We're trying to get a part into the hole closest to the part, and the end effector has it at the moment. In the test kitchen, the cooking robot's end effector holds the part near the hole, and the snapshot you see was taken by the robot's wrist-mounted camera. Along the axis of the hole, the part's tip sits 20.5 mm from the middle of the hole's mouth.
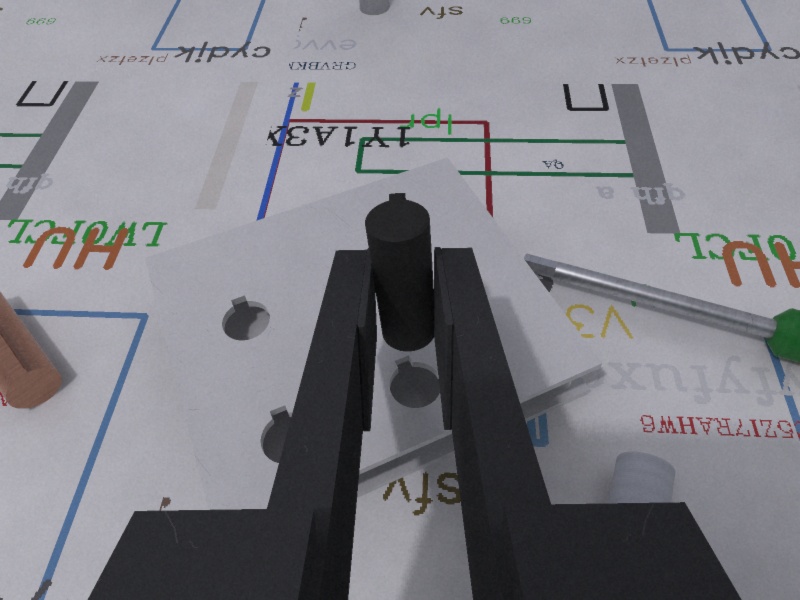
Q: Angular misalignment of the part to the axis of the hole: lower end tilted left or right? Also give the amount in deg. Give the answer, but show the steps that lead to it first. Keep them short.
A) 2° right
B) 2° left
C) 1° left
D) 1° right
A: Lower end at (409, 331)
30 mm back along its center line: (398, 230)
If it were straight, that would be at (405, 243)
The difference has a component of 6.7 px left
At about 5.3 px/mm, that's 6.7 / 5.3 = 1.3 mm
Its back end leans asin(1.3 / 30) = 2° that way, so its lower end points right
Answer: A
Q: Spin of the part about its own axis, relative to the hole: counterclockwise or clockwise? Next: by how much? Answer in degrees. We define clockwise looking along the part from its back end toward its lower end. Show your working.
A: Across its lower end, its midline runs from (384, 333) to (433, 330)
Matched to the hole, that would run from (386, 340) to (431, 323)
So it's rolled about 23° clockwise
Answer: clockwise, 23°
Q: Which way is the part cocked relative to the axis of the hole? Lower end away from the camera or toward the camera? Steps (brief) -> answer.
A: If it were straight, the part would be seen about 33° from end-on
It's seen about 40° from end-on
Its back end leans 40 - 33 = 7° away from the camera, so its lower end points toward the camera
Answer: toward
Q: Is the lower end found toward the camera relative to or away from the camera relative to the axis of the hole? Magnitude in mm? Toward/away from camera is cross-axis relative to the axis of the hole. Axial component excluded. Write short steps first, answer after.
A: Lower end at (409, 331), hole at (415, 384)
Gap along the axis ≈ 20.5 mm
Pushed straight in, it lands at (410, 375)
Its miss has a component of 8.6 px away from the camera
Scale that way ≈ 3.5 px/mm
Offset = 8.6 / 3.5 = 2.5 mm
Answer: away, 2.5 mm
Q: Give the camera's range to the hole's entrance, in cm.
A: 15.4 cm
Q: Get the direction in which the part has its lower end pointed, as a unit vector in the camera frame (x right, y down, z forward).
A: [0.08, 0.68, 0.73]
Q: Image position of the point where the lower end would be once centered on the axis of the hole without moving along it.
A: (414, 340)
